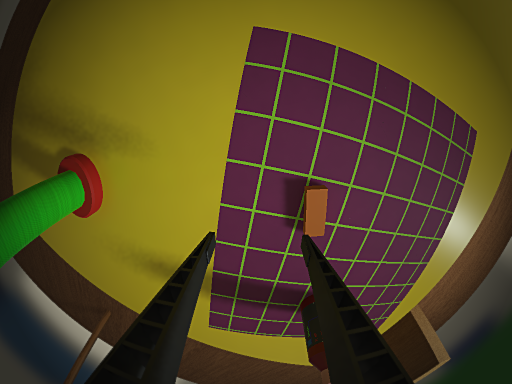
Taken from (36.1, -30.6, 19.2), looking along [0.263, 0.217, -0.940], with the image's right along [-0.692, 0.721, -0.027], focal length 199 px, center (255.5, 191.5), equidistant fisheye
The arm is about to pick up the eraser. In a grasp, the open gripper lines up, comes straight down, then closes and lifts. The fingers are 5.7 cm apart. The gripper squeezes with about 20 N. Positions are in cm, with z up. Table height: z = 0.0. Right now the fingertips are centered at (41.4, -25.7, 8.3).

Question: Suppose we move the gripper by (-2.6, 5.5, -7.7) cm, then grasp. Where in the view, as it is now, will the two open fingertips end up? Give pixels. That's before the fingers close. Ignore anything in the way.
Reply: (287, 213) and (338, 214)

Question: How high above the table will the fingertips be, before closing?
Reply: 0.6 cm

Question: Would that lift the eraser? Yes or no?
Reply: Yes
